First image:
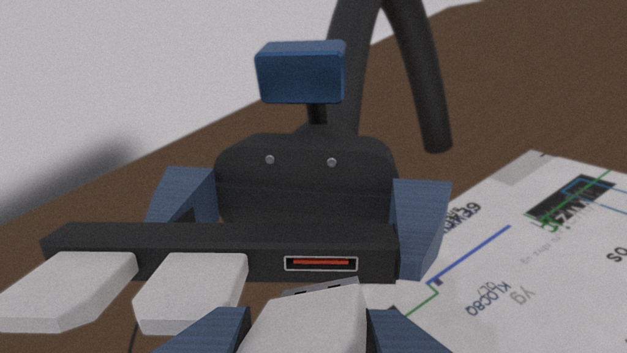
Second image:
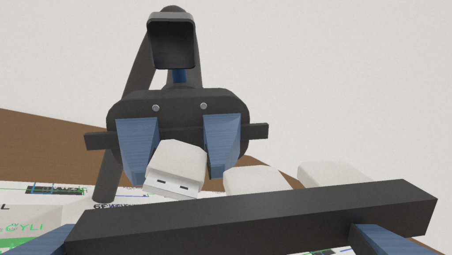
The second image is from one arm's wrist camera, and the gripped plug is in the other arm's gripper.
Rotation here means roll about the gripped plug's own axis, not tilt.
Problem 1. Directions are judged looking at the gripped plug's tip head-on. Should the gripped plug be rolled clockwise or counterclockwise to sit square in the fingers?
counterclockwise
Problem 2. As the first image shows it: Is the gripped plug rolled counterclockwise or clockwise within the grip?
counterclockwise
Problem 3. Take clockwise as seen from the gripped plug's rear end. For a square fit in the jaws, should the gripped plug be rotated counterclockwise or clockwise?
clockwise
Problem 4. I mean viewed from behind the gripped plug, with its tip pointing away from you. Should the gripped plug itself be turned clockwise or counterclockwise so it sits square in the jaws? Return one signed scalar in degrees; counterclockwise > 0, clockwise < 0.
-18
